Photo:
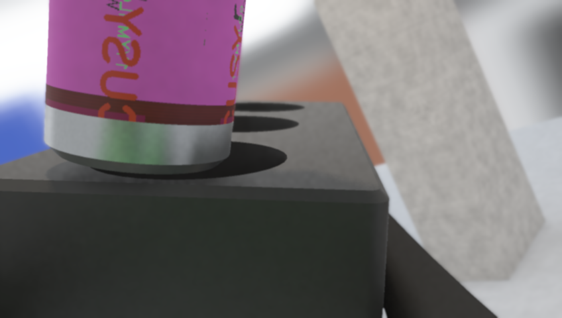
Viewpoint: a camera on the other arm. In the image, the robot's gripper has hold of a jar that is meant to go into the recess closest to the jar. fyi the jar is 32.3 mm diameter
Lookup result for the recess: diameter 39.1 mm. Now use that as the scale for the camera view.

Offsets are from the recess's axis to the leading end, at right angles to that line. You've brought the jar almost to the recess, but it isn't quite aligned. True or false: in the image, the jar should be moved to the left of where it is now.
False

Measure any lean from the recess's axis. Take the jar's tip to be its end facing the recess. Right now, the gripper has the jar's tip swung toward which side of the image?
Left

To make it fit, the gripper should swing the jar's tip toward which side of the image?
Right

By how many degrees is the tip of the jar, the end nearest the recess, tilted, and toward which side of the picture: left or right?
7° to the left

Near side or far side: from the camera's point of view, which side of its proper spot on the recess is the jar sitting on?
Near side
